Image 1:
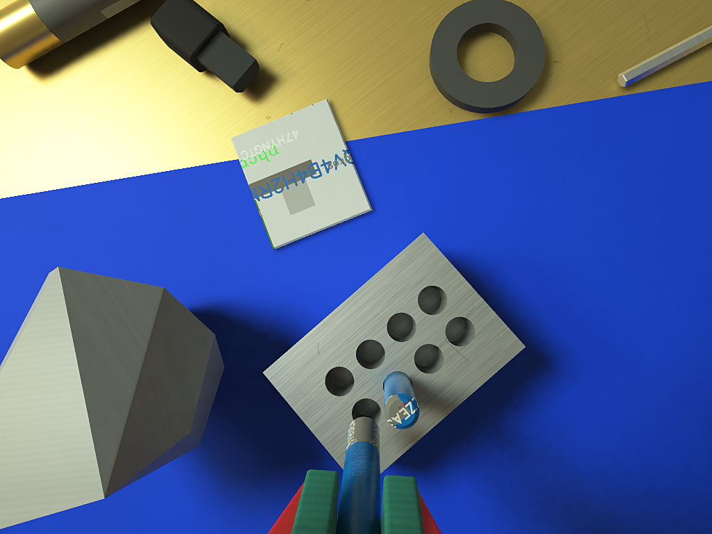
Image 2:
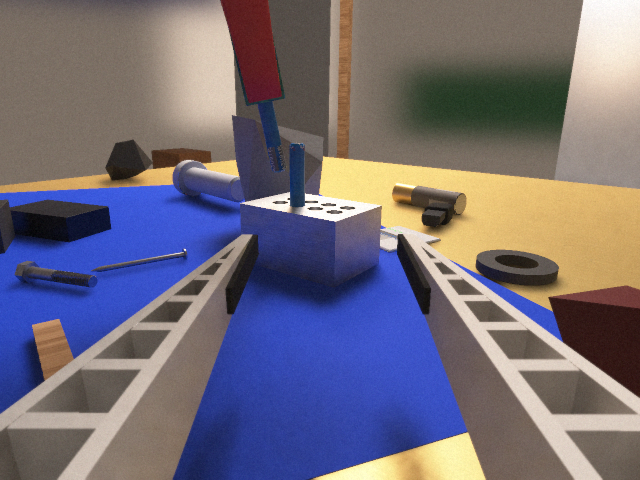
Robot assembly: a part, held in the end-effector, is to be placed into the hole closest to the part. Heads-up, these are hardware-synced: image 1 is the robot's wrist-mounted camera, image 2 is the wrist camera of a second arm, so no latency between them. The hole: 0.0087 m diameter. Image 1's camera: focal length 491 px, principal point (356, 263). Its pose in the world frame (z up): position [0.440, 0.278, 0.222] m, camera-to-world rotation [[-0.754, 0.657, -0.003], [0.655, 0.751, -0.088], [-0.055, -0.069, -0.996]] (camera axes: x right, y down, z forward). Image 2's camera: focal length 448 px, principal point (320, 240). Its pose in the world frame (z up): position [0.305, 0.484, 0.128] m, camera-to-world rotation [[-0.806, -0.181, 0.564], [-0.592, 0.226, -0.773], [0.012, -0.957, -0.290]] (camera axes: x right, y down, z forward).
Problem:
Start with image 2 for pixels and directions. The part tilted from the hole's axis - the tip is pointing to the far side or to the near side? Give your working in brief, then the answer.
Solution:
If it were straight, the part would be seen about 82° from end-on
It's seen about 80° from end-on
Its back end leans 82 - 80 = 2° to the near side, so its tip points to the far side
=> far side
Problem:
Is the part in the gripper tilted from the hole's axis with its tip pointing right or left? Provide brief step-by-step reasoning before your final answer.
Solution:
Tip at (279, 171)
30 mm back along its center line: (267, 114)
If it were straight, that would be at (278, 113)
The difference has a component of 11.3 px left
At about 1.93 px/mm, that's 11.3 / 1.93 = 5.9 mm
Its back end leans asin(5.9 / 30) = 11° that way, so its tip points right
=> right
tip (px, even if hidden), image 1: (364, 429)
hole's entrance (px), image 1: (366, 413)
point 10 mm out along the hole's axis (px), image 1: (365, 422)
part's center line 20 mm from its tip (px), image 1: (361, 472)
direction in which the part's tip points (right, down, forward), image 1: [0.04, -0.13, 0.99]
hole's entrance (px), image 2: (280, 202)
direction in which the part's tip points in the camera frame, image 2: [0.18, 0.92, 0.34]
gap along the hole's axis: 17.3 mm
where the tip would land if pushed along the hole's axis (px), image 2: (280, 202)
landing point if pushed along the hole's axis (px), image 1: (366, 413)
